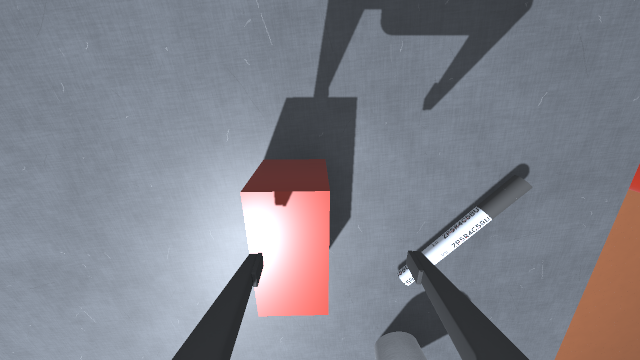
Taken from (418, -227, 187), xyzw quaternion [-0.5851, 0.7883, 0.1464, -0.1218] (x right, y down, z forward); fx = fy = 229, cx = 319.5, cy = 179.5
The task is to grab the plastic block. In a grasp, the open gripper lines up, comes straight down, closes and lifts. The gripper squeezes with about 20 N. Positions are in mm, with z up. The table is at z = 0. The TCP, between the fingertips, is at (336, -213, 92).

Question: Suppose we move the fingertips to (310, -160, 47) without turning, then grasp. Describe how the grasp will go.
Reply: A finger hits the plastic block on the way in.

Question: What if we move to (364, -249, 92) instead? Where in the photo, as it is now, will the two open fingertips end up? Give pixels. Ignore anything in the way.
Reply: (314, 192) and (475, 191)

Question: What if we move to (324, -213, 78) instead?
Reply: (275, 258) and (401, 256)

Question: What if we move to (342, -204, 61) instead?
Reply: (256, 221) and (373, 220)

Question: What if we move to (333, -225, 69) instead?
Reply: (292, 231) and (413, 230)

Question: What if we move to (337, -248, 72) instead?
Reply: (326, 219) and (453, 218)

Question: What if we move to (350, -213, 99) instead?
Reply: (249, 246) and (407, 244)

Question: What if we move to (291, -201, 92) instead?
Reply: (272, 321) and (397, 318)

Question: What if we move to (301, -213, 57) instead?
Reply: (291, 262) and (395, 260)
